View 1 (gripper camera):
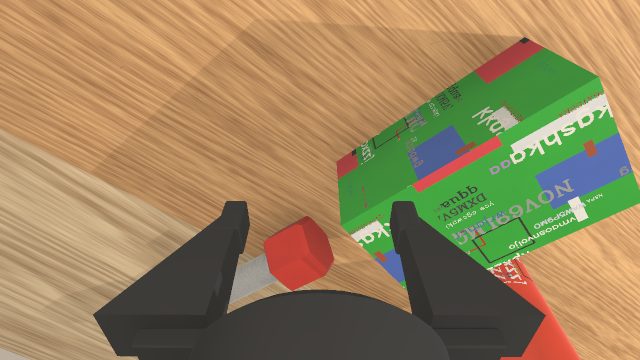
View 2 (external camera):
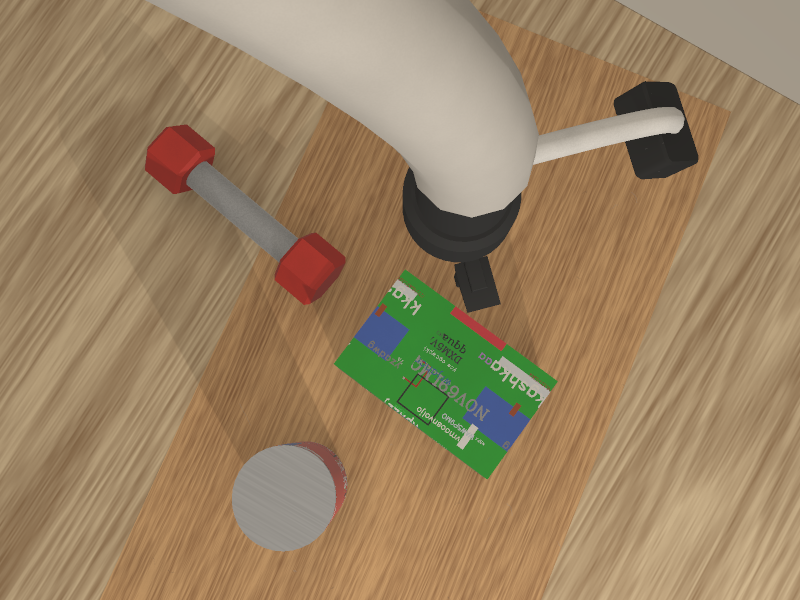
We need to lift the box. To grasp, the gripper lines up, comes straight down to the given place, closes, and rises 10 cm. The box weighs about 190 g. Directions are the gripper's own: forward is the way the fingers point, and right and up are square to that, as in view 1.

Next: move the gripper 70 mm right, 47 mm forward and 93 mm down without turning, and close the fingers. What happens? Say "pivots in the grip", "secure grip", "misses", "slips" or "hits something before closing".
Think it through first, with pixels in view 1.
Open fingertips: (378, 274) and (466, 274)
Their height above the table: 53 mm
Way in: clear.
The fingers overlap it by 14 mm from their tips.
They meet a corner or a slope.
That's too steep for friction to hold.
Answer: slips

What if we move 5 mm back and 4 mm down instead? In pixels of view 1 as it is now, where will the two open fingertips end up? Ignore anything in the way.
(247, 228) and (391, 228)

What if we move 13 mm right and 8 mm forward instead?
(281, 202) and (417, 202)
